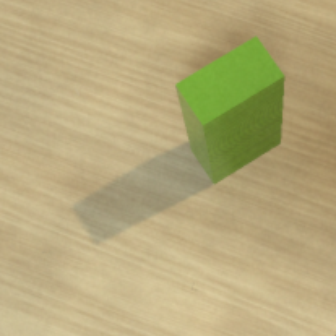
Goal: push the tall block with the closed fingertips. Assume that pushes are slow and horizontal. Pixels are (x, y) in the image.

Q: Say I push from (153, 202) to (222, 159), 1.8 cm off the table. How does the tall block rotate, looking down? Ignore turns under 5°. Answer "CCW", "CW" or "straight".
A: CCW
